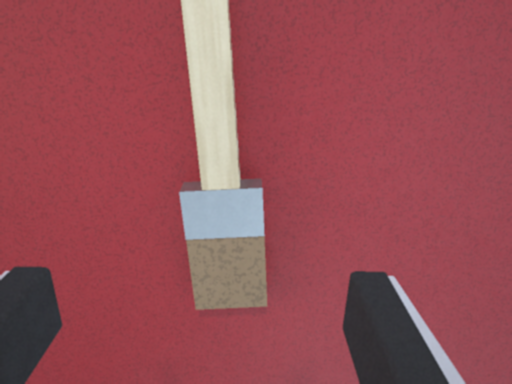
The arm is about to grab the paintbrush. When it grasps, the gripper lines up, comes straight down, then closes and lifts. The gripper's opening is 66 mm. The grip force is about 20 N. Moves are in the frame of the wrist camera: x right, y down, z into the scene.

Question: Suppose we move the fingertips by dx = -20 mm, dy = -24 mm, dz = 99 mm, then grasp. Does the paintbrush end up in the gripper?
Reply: No.

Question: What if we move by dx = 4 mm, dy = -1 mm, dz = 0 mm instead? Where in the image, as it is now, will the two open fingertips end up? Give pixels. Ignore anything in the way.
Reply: (74, 294) and (361, 297)

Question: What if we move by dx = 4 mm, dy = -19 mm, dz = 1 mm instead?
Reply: (78, 215) and (362, 220)

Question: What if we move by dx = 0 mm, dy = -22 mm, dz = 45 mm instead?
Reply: (126, 196) and (314, 200)

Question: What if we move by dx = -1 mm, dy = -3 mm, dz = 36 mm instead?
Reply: (114, 258) and (316, 260)

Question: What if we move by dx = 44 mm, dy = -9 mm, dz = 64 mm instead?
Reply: (252, 230) and (415, 233)
